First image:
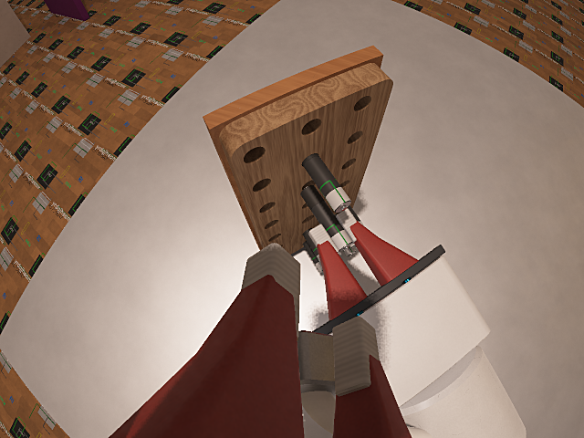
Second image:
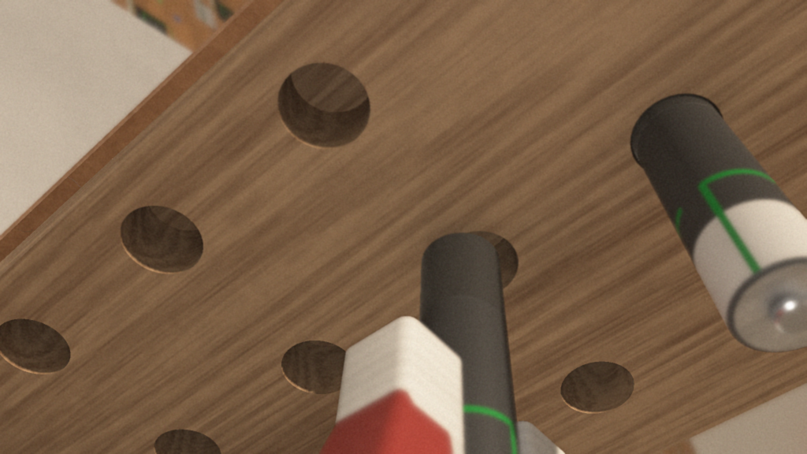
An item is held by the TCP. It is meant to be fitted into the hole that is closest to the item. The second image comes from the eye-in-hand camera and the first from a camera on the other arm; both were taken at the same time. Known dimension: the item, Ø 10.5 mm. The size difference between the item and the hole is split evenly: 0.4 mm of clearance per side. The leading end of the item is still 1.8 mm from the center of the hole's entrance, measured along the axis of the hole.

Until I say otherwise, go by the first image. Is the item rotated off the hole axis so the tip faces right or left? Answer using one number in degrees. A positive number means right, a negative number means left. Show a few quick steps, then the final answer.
Tip at x=307, y=189
30 mm back along its center line: x=333, y=228
If it were straight, that would be at x=332, y=228
The difference has a component of 0.5 px right
At about 1.64 px/mm, that's 0.5 / 1.64 = 0.3 mm
Its back end leans asin(0.3 / 30) = 1° that way, so its tip points left
Answer: -1
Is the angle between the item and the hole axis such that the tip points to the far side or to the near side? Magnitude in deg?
3° to the near side
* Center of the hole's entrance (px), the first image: x=309, y=184
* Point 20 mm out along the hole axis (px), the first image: x=326, y=209
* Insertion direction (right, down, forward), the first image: [-0.50, -0.80, 0.33]
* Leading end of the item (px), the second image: x=460, y=262
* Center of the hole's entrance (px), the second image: x=477, y=265
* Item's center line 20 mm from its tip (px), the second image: x=464, y=373
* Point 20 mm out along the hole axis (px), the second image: x=488, y=368
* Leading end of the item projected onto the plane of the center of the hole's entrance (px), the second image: x=459, y=254
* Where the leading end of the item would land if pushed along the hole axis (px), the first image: x=305, y=187
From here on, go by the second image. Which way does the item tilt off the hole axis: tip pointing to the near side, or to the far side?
Near side
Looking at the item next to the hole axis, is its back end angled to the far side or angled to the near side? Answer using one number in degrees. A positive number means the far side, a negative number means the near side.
3
